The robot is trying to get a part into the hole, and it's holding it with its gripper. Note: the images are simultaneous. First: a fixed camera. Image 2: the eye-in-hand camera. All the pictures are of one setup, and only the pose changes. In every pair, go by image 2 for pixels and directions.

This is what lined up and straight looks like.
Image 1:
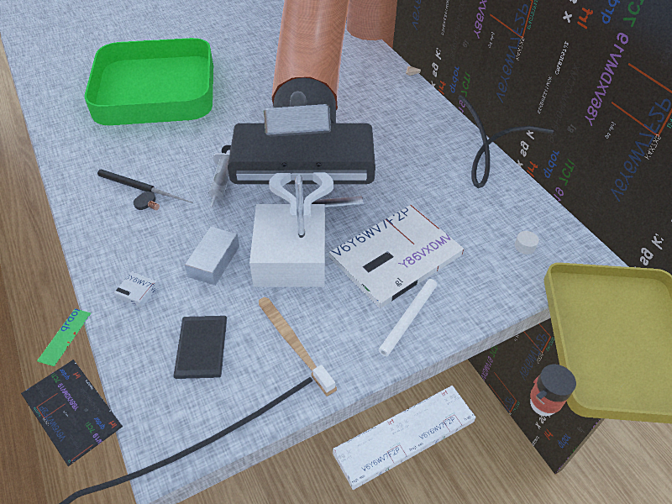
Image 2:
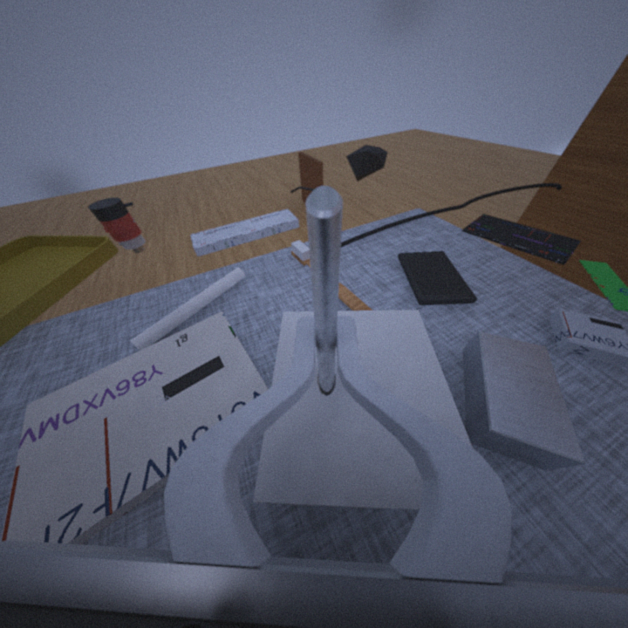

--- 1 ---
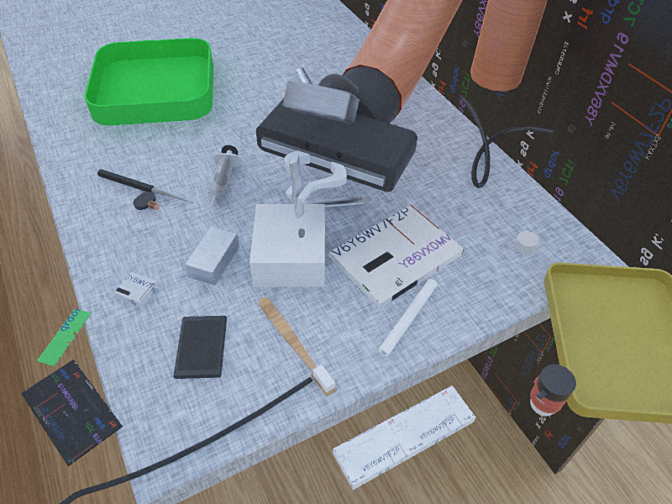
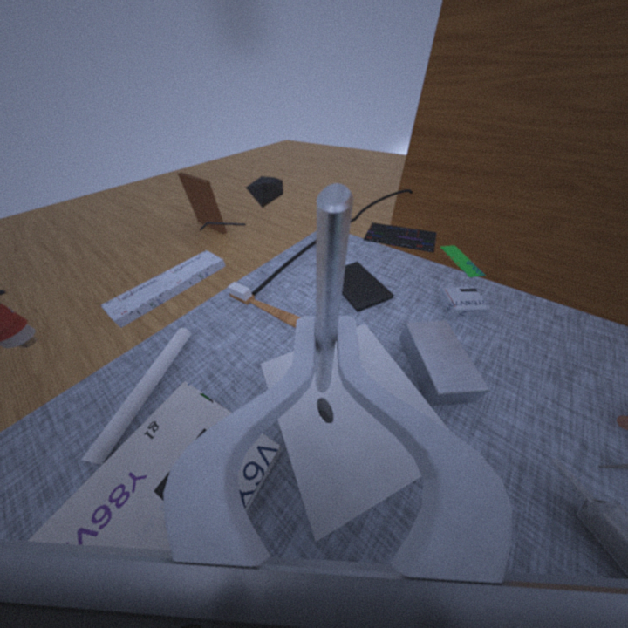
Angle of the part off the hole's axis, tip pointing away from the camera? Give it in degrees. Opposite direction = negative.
-1

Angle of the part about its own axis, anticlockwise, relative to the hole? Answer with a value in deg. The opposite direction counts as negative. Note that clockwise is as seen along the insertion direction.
-32

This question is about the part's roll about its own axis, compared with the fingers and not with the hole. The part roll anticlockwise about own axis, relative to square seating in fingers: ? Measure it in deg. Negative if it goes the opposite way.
-6
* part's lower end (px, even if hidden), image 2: (323, 378)
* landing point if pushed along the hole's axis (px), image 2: (323, 404)
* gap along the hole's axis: 29 mm

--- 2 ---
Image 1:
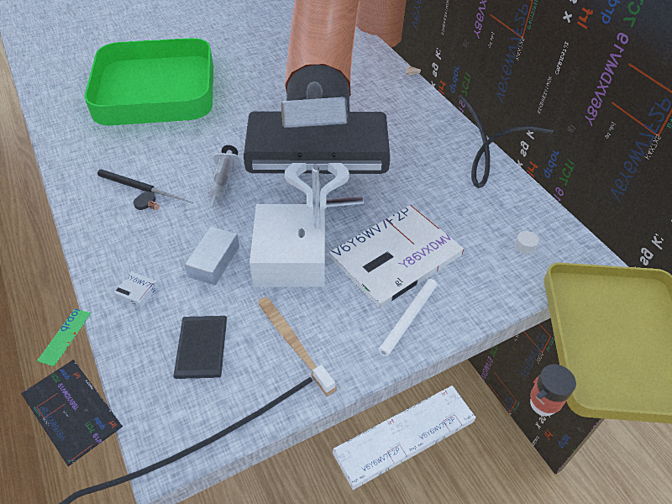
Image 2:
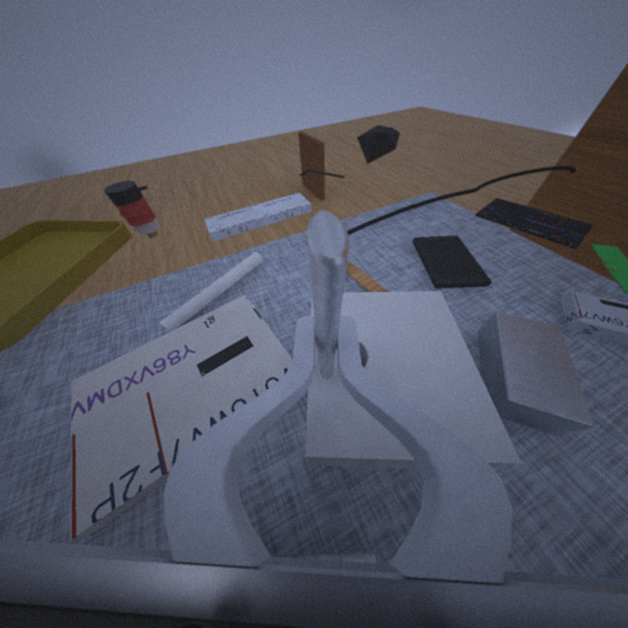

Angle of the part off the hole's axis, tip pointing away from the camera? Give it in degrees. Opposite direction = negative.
8

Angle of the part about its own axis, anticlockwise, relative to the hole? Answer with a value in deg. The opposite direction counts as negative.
8

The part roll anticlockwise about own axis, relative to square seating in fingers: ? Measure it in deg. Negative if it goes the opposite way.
8
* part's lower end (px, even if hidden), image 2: (325, 365)
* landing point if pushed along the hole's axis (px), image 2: (325, 367)
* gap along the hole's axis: 2 mm

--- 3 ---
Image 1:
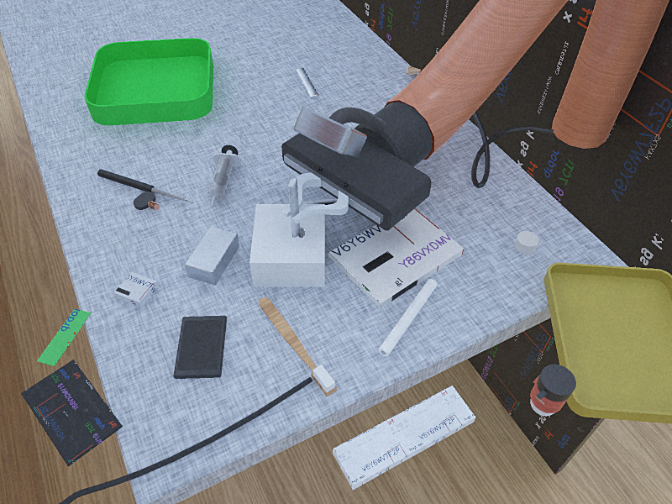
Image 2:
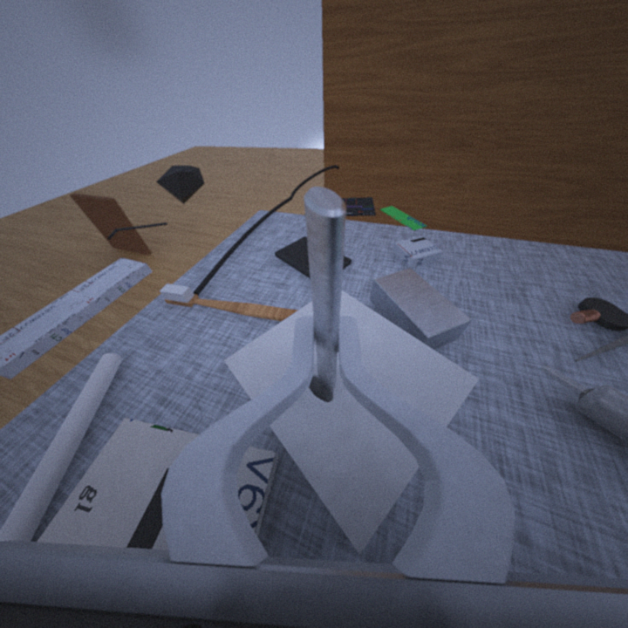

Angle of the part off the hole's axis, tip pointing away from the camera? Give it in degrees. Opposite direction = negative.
0

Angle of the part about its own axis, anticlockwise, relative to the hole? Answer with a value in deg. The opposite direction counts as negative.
-24

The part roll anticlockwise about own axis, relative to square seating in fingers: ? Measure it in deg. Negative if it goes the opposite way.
19
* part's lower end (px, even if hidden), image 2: (326, 377)
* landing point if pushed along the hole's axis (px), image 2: (326, 377)
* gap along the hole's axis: 0 mm

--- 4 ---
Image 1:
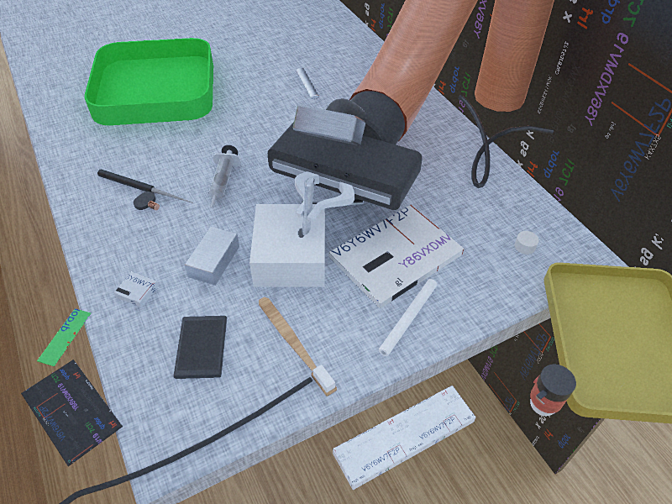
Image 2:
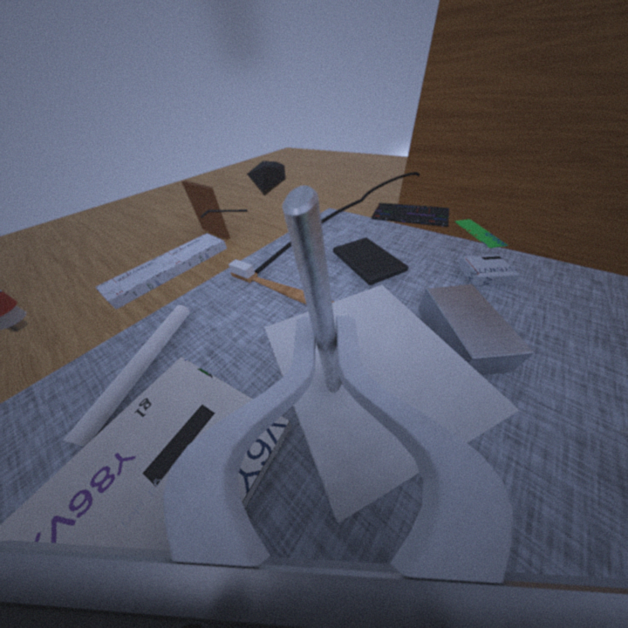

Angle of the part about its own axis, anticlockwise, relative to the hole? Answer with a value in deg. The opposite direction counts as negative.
-27

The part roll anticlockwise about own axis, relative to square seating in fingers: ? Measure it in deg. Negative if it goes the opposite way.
-2
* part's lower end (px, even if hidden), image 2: (333, 378)
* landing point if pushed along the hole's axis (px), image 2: (333, 379)
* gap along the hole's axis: 0 mm

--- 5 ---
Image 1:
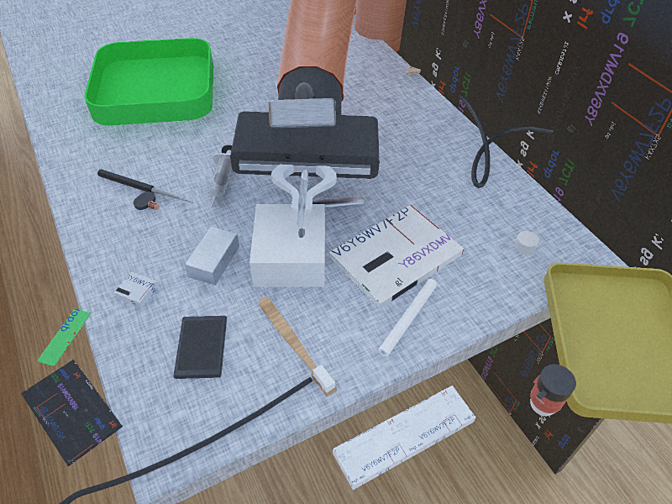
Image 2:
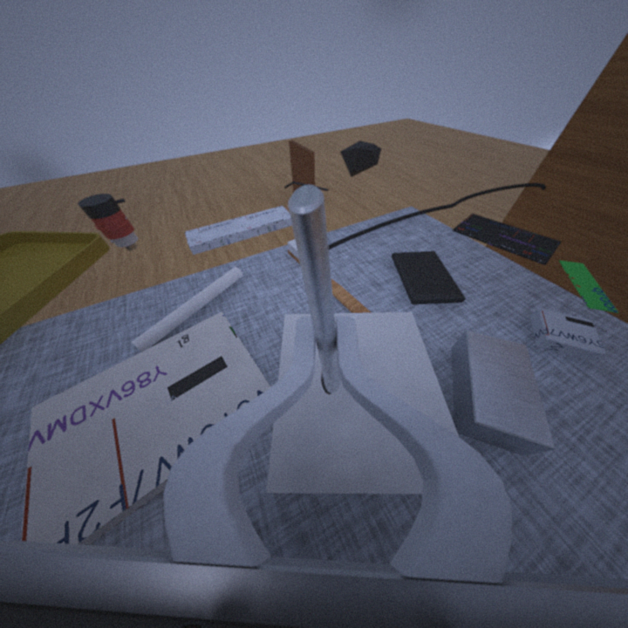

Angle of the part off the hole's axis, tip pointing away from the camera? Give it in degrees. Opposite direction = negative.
-3

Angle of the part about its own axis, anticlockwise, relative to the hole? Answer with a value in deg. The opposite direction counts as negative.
-2

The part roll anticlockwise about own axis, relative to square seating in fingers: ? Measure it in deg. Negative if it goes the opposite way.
0
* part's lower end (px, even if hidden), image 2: (332, 378)
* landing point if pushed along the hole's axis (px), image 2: (331, 387)
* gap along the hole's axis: 10 mm
